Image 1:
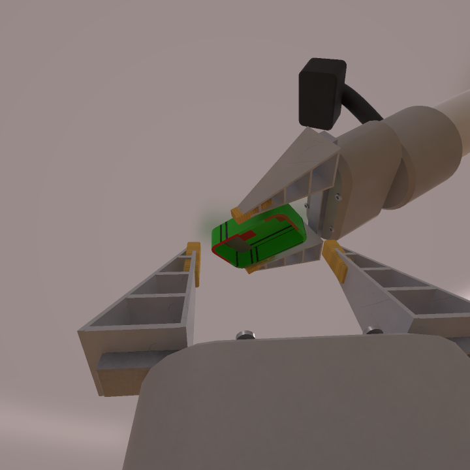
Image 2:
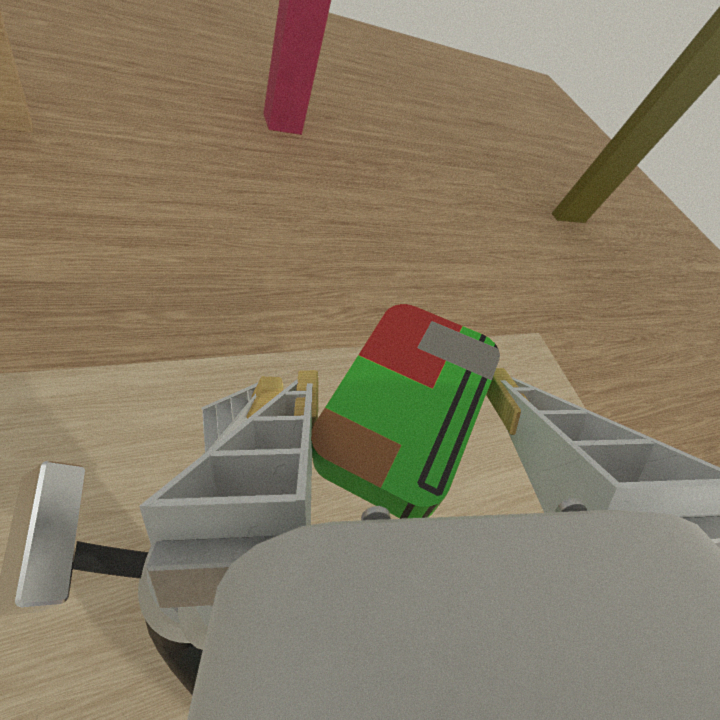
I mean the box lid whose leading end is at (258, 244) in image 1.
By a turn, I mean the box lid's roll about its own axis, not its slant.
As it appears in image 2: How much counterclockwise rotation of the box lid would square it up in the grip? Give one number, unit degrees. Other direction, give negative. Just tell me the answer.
+30
